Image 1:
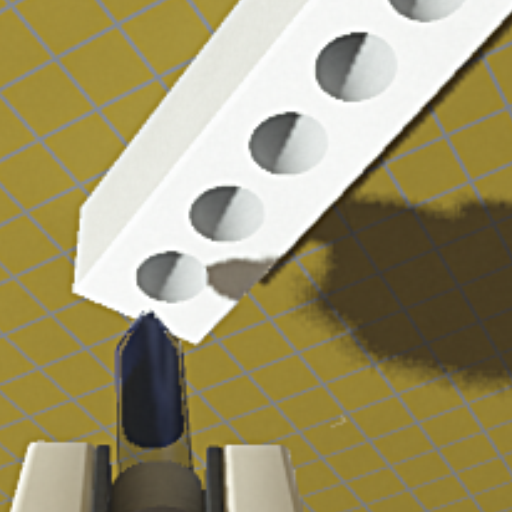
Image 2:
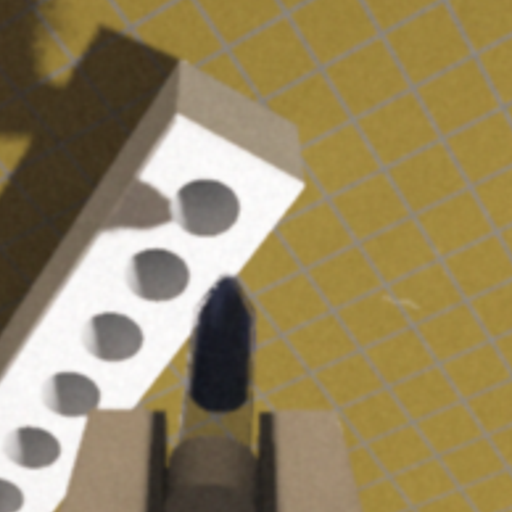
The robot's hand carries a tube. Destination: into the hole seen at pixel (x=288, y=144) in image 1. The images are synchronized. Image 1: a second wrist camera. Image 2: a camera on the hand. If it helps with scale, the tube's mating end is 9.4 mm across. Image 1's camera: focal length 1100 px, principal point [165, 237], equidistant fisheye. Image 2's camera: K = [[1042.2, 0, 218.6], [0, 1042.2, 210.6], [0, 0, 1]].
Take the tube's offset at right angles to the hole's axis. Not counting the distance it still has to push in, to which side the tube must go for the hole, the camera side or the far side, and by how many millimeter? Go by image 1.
To the camera side, 20 mm.

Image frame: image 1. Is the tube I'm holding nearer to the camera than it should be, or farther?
It's farther than it should be.

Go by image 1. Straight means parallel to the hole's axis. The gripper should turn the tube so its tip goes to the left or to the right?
So the tip goes to the right.

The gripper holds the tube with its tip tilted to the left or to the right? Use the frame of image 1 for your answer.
The tip is tilted to the left.

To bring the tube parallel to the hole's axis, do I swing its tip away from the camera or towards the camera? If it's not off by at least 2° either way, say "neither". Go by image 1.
towards

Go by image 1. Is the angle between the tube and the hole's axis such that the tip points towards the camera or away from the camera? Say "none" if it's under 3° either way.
away

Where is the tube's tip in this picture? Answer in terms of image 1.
[147, 315]

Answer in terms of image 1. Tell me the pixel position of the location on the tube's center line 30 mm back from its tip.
[155, 467]

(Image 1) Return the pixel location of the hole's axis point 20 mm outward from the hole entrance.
[301, 242]

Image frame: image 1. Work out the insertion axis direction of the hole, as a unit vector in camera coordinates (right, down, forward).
[0.01, -0.68, 0.74]

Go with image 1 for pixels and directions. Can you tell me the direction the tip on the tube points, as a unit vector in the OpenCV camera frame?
[-0.05, -0.57, 0.82]

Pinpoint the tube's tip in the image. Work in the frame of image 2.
[227, 276]

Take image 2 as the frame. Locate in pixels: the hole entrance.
[111, 337]

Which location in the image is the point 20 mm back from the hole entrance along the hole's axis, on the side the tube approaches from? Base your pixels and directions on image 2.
[100, 418]

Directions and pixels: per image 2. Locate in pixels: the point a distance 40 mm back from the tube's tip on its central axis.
[210, 502]

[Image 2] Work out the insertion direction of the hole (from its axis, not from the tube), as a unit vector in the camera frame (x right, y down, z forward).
[0.00, -0.53, 0.85]

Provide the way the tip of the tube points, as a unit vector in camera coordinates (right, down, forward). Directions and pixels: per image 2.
[0.06, -0.64, 0.77]

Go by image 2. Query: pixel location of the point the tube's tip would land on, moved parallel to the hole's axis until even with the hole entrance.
[227, 232]

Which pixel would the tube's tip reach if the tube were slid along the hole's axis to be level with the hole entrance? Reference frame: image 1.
[148, 256]

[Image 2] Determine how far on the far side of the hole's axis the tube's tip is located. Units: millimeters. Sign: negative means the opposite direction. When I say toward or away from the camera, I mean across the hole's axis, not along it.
-23
